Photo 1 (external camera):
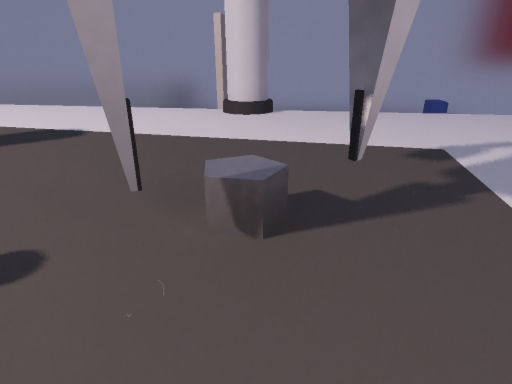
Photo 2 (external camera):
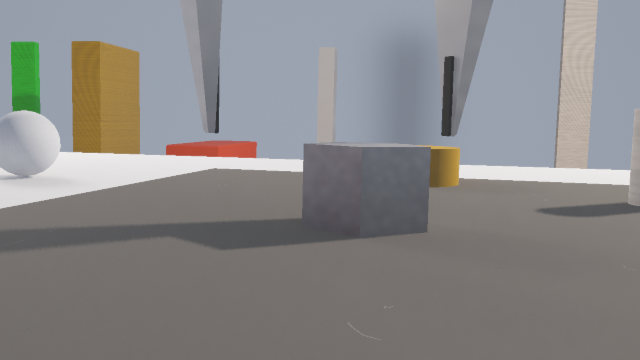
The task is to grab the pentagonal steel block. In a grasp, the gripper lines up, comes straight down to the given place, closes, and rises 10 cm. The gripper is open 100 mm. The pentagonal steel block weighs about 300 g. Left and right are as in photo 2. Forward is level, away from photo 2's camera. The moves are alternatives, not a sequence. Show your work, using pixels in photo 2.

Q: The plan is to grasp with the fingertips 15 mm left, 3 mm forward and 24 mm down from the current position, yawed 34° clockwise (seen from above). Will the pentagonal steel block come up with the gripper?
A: Open fingertips: (181, 190) and (428, 200)
Their height above the table: 8 mm
Way in: clear.
The fingers overlap it by 22 mm from their tips.
They meet a corner or a slope.
That's too steep for friction to hold.
Answer: No

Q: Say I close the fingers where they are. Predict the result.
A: Open fingertips: (217, 133) and (444, 136)
Their height above the table: 33 mm
Way in: clear.
Between the pads: nothing. They close 3 mm short of it.
Answer: The fingers miss it, and close on air.

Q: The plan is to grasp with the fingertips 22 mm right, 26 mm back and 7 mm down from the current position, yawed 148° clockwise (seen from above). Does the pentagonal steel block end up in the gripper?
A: Open fingertips: (332, 164) and (453, 153)
Their height above the table: 26 mm
Way in: clear.
The fingers overlap it by 4 mm from their tips.
They meet a corner or a slope.
That's too steep for friction to hold.
Answer: No.

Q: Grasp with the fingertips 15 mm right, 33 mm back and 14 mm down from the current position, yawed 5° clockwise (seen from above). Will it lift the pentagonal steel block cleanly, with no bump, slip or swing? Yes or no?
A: Open fingertips: (244, 179) and (509, 176)
Their height above the table: 19 mm
Way in: clear.
The fingers overlap it by 11 mm from their tips.
Width at the pads: 31 mm
Once gripped, the pads press on it about 20° from head-on.
Weight: about 300 g
Center of mass: (366, 185), 16 mm horizontally from the middle of where it's gripped
The pads can hold that.
Answer: Yes

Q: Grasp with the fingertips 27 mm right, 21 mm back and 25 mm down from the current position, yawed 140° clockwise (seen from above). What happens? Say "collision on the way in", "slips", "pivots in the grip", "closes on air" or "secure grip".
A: Open fingertips: (369, 228) and (447, 194)
Their height above the table: 7 mm
Way in: clear.
The fingers overlap it by 22 mm from their tips.
They meet a corner or a slope.
That's too steep for friction to hold.
Answer: slips
